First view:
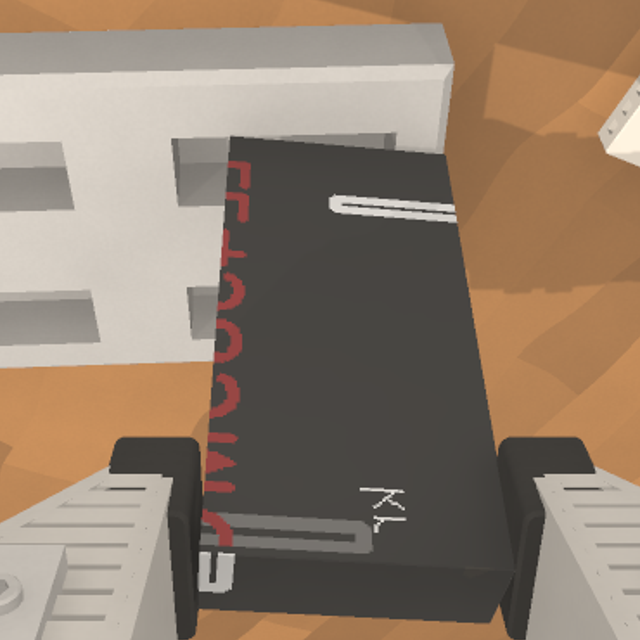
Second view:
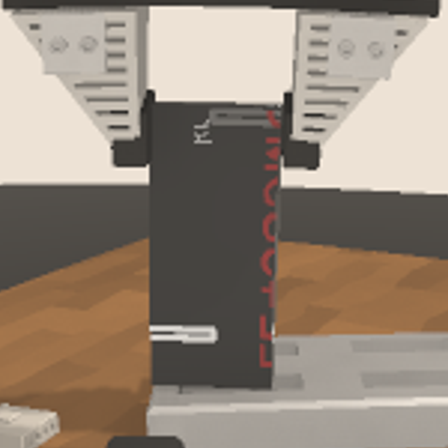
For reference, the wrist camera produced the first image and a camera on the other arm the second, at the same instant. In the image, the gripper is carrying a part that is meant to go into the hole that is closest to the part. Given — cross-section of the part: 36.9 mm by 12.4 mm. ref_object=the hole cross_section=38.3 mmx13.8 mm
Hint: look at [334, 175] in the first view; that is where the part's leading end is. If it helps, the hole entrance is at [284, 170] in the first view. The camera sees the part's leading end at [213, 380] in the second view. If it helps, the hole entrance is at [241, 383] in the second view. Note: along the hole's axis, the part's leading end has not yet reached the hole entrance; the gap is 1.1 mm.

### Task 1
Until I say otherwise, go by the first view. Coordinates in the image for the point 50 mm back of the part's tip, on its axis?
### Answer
[343, 381]

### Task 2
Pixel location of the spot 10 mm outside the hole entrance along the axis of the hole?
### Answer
[287, 204]

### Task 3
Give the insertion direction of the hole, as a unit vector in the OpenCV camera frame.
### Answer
[-0.05, -0.75, 0.66]

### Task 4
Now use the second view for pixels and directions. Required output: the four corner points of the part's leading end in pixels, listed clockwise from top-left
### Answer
[158, 371], [274, 376], [270, 390], [151, 385]

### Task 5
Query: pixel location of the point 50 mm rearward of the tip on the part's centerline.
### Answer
[214, 221]

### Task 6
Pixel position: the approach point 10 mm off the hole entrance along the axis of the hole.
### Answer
[239, 353]

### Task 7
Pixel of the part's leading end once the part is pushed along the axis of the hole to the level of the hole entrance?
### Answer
[213, 384]

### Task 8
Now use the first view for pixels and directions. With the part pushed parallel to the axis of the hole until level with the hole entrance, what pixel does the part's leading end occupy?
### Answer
[333, 171]

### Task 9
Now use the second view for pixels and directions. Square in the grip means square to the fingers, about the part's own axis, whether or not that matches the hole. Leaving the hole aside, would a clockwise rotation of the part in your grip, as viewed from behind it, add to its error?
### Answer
Yes

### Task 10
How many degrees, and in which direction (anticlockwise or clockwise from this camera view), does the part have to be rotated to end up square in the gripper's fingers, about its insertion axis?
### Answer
6°, anticlockwise

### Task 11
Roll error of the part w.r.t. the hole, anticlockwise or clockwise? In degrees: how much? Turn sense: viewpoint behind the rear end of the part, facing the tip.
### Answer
Clockwise, 6 deg

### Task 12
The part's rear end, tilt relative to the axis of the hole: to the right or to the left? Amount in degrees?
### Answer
Right, 3 deg

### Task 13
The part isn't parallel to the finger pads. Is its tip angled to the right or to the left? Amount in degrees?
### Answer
0 deg

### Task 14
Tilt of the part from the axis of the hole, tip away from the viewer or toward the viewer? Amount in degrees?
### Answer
Toward, 1 deg

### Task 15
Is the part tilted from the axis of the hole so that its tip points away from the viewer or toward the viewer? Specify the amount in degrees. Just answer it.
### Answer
Toward, 1 deg
